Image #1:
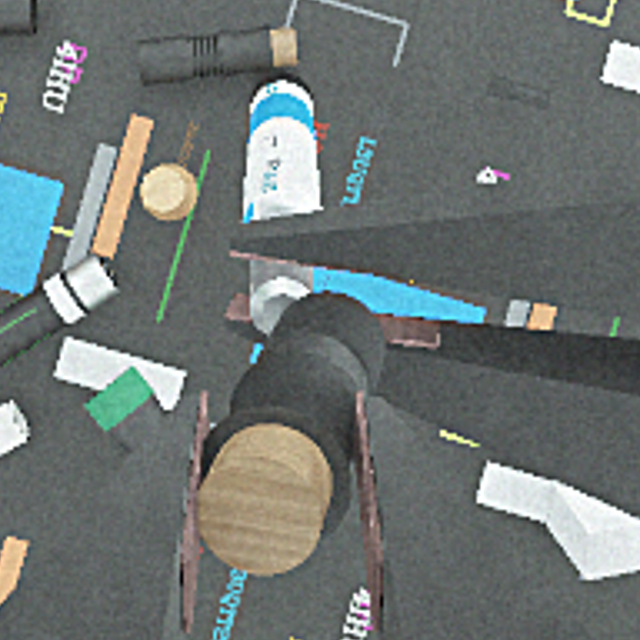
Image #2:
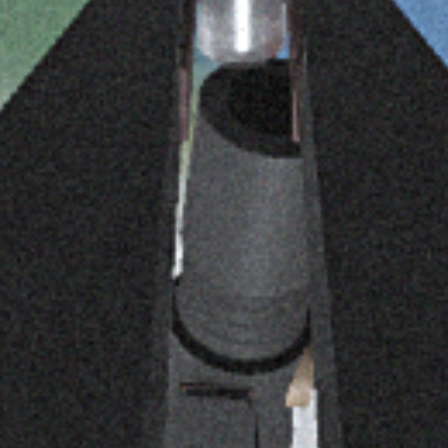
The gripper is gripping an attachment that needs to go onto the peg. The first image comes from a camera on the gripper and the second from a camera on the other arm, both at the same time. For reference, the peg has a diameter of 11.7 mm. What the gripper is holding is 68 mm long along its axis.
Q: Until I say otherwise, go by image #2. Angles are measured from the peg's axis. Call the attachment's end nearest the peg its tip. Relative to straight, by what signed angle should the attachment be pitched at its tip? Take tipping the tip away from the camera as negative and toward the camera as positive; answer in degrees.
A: -10°
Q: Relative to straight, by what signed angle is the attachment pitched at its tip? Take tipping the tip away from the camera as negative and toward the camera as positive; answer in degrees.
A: +10°
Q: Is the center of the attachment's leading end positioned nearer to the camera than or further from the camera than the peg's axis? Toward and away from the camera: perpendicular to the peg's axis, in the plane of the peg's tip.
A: Nearer
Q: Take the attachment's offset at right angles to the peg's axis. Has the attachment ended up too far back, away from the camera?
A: No
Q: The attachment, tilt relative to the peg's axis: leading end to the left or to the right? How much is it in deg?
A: 7° right
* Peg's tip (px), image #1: [282, 313]
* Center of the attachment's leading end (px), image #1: [329, 344]
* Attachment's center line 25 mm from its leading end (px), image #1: [308, 393]
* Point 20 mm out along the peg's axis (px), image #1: [282, 366]
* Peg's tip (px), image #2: [241, 56]
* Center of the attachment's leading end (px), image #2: [274, 102]
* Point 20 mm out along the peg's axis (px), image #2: [242, 190]
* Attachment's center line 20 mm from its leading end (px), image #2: [255, 223]
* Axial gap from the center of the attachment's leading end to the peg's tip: 2.2 mm
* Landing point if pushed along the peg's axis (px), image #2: [274, 86]
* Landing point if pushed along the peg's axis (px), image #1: [328, 338]
